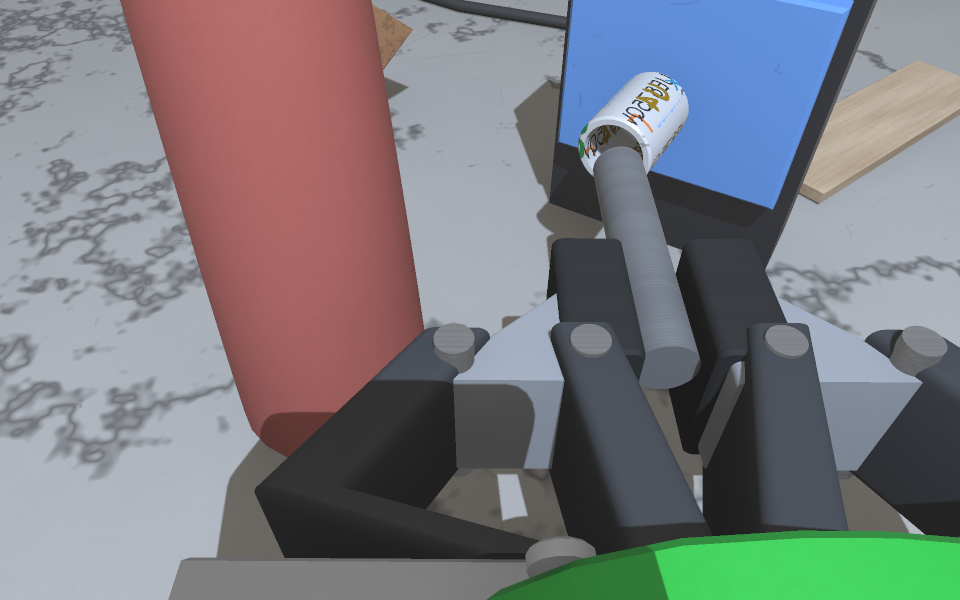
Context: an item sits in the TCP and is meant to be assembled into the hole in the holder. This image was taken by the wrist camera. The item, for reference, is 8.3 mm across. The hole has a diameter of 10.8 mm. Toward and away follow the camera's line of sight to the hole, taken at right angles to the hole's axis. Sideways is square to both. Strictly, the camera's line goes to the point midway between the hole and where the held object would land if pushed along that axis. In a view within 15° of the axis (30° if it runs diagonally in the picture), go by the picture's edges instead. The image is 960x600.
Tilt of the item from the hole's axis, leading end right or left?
left
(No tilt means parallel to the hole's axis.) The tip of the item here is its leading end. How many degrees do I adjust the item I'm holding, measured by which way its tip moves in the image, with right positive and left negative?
28°
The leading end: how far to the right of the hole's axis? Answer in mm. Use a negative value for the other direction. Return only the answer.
2.1
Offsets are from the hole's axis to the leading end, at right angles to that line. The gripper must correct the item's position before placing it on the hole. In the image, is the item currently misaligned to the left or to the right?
To the right
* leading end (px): (617, 167)
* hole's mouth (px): (612, 154)
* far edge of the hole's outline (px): (596, 173)
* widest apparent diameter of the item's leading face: 51 px
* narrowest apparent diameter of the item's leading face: 40 px
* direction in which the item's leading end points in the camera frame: [0.01, -0.71, 0.71]
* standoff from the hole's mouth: 3.5 mm
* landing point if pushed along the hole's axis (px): (625, 158)
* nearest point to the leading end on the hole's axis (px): (604, 163)
